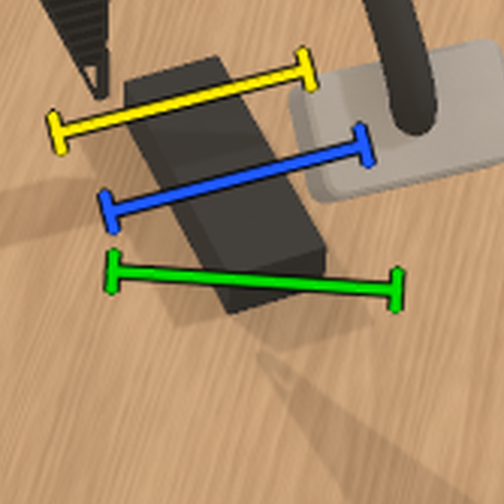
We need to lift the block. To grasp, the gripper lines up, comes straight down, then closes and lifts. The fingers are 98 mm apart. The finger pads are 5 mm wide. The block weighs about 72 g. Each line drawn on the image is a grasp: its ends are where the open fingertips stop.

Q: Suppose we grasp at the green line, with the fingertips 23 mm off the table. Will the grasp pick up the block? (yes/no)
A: no
